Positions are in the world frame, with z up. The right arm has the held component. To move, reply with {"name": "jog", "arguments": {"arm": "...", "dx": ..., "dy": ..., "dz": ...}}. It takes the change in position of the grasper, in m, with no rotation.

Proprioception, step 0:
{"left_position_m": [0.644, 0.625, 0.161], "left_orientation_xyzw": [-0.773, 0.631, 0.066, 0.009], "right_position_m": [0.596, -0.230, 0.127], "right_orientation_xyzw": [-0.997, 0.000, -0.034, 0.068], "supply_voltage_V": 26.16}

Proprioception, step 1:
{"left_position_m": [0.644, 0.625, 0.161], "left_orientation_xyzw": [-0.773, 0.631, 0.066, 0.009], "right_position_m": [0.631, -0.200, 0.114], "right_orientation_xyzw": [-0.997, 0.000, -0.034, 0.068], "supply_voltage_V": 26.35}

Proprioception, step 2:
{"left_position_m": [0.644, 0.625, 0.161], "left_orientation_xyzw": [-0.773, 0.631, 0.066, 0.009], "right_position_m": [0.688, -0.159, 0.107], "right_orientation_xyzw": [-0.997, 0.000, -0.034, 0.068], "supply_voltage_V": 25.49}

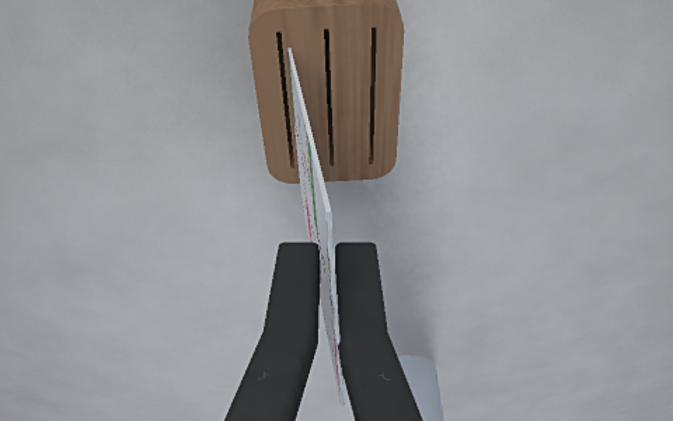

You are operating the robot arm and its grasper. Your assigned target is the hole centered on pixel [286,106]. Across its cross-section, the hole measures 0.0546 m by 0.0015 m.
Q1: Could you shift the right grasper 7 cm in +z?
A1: {"name": "jog", "arguments": {"arm": "right", "dx": 0.000, "dy": 0.000, "dz": 0.070}}
